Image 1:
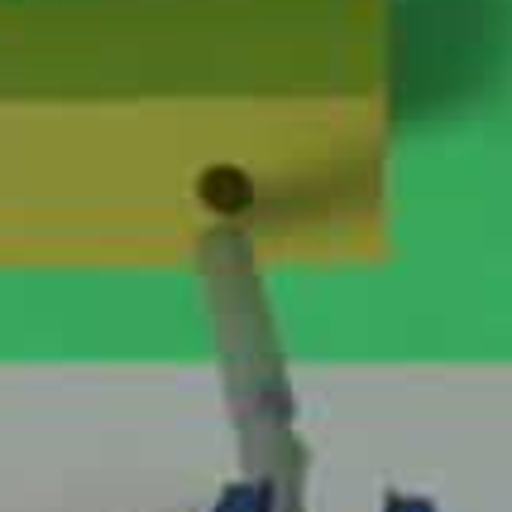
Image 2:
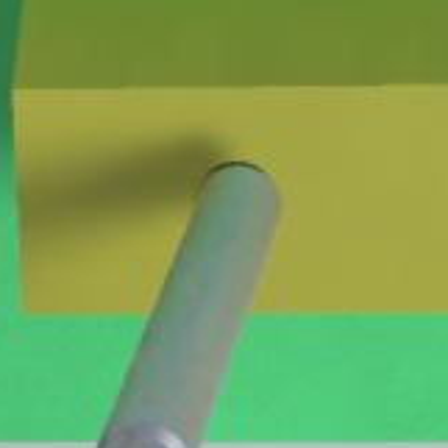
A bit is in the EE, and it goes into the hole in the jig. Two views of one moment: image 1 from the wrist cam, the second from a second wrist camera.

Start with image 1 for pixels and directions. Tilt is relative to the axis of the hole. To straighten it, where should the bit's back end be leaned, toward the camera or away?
It should be leaned away from the camera.
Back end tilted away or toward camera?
toward
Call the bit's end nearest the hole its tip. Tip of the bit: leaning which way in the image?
Left
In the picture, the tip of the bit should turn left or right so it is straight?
right
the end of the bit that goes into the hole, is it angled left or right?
left
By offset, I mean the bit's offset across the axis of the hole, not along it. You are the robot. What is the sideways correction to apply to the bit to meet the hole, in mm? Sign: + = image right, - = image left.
-0.8 mm
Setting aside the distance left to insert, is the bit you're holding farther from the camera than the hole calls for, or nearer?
Farther
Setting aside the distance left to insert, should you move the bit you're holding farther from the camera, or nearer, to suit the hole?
Nearer
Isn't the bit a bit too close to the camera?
No
